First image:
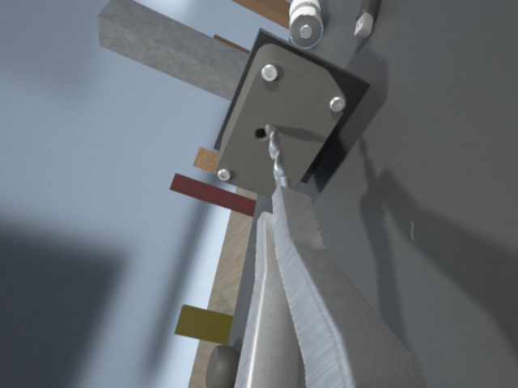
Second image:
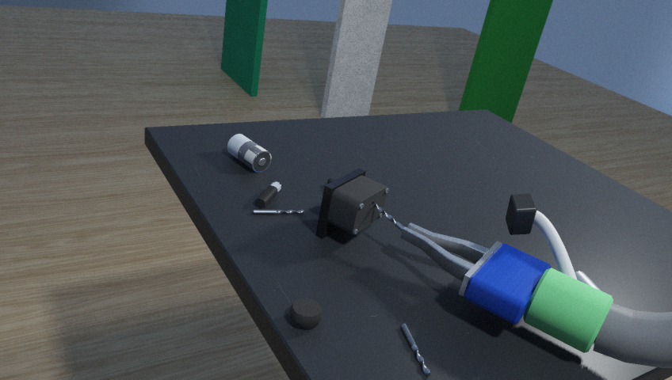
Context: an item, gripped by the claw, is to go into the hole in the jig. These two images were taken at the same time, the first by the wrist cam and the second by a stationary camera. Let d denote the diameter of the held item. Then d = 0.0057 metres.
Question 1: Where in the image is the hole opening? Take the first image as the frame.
(261, 134)
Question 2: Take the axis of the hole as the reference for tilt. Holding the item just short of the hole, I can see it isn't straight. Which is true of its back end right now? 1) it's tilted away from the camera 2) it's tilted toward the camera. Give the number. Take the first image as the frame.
1
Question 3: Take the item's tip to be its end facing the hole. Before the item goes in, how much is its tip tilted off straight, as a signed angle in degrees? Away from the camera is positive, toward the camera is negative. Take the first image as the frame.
-13°
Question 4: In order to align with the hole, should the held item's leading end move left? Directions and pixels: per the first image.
yes
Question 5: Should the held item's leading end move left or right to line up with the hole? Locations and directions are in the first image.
left
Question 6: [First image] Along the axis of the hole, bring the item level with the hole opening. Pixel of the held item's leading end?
(270, 126)
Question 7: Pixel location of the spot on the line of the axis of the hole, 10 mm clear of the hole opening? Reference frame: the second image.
(379, 207)
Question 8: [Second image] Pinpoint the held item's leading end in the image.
(374, 204)
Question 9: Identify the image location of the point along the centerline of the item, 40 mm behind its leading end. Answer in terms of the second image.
(399, 225)
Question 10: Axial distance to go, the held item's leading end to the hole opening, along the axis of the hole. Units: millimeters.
1 mm
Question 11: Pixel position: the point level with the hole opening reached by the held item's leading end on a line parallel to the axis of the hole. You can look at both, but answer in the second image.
(374, 204)
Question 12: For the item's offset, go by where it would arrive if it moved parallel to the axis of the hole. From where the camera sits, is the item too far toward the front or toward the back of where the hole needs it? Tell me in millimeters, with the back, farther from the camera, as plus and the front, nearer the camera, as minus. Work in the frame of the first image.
-4 mm
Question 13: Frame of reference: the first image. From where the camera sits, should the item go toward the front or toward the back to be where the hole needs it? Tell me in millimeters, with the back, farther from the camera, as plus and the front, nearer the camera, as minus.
+4 mm
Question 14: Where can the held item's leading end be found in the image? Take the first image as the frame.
(270, 127)
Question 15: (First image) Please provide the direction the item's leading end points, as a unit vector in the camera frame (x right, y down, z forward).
[-0.11, -0.76, 0.64]
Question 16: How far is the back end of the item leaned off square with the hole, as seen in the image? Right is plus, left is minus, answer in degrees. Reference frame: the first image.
6°
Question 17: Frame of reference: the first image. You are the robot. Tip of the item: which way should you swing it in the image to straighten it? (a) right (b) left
a
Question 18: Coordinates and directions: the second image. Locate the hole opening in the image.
(372, 204)
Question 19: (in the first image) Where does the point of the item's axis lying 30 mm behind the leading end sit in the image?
(280, 171)
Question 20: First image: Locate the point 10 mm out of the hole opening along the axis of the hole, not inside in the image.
(261, 144)
